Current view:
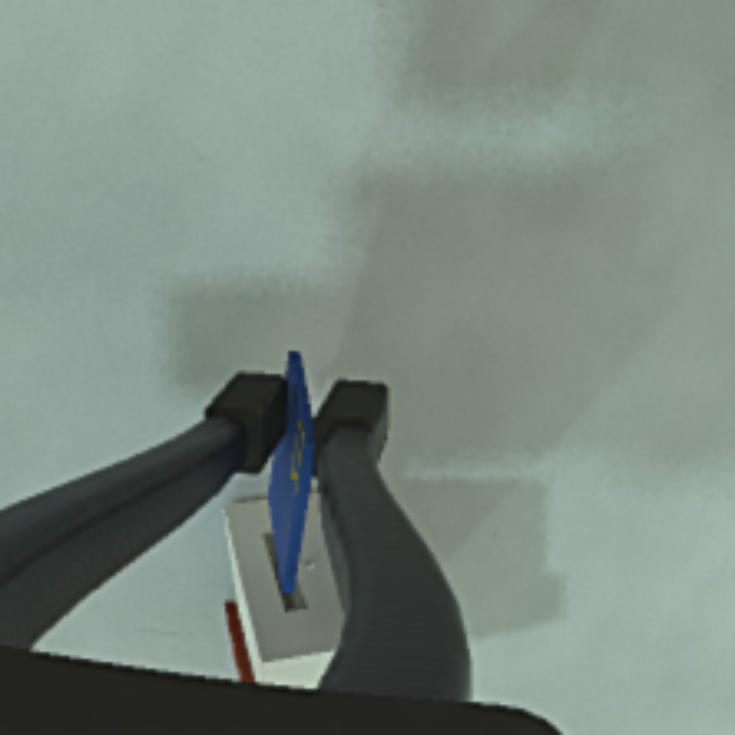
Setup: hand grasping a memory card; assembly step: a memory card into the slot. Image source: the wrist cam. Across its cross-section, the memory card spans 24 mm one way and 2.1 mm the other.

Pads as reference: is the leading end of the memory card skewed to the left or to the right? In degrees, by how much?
11 degrees left
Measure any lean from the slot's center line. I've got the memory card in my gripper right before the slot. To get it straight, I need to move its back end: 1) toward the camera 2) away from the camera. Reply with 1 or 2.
2
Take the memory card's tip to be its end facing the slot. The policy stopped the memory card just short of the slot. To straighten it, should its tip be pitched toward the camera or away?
Its tip should be pitched toward the camera.
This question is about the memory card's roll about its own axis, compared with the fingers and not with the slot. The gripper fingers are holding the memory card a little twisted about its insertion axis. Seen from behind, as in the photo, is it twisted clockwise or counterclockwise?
Counterclockwise
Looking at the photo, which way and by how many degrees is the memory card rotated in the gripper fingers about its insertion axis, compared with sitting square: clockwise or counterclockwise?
counterclockwise, 18°
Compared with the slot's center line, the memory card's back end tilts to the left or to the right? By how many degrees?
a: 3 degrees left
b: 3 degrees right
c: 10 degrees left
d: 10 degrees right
d
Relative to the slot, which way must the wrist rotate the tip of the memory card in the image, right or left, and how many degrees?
Right, 10 degrees
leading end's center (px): [279, 543]
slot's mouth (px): [283, 568]
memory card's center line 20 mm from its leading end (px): [292, 454]
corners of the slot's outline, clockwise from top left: [262, 532], [281, 529], [307, 608], [285, 612]
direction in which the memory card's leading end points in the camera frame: [-0.30, 0.84, 0.45]
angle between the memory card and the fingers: 76 degrees
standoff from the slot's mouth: 6 mm
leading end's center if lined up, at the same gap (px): [280, 541]
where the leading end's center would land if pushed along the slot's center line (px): [283, 569]
